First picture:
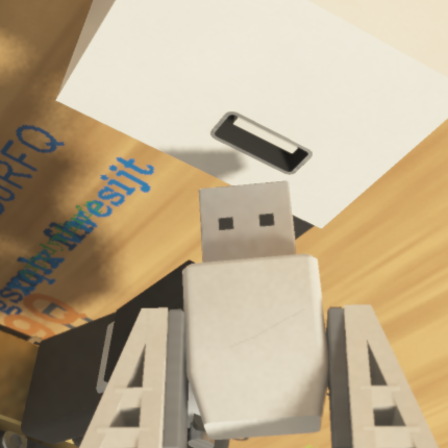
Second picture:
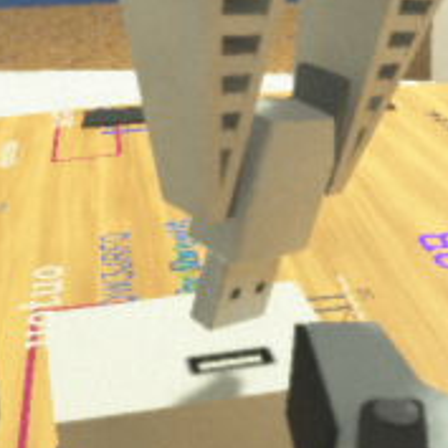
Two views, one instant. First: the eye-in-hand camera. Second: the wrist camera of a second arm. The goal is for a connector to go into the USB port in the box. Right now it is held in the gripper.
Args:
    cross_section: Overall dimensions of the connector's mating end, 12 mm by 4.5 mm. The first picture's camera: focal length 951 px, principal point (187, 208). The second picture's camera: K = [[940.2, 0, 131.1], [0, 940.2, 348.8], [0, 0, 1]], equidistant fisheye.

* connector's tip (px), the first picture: (244, 191)
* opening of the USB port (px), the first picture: (261, 143)
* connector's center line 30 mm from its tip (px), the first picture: (261, 410)
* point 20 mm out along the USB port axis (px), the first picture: (241, 258)
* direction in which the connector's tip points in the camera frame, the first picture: [-0.04, -0.88, 0.48]
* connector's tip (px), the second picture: (227, 317)
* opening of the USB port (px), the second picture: (231, 360)
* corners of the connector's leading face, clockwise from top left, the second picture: (187, 317), (243, 302), (264, 317), (209, 333)
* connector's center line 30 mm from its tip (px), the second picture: (281, 124)
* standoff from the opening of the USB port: 8.2 mm
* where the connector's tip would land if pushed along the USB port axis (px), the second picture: (229, 365)
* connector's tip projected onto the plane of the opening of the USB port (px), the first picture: (252, 147)

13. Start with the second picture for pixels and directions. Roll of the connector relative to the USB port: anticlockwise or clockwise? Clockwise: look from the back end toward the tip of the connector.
anticlockwise

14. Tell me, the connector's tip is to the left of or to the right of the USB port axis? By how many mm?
left, 0.3 mm

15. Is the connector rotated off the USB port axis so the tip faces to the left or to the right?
left

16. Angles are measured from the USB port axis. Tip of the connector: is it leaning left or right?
Left.

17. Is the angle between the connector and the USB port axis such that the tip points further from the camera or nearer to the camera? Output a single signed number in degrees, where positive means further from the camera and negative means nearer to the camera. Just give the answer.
1.2

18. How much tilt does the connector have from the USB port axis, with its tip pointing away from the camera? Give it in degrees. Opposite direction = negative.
1.2

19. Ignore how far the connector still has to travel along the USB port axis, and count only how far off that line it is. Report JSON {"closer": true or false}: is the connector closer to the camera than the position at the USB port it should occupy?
{"closer": true}

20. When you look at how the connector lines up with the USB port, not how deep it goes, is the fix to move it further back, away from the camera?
Yes
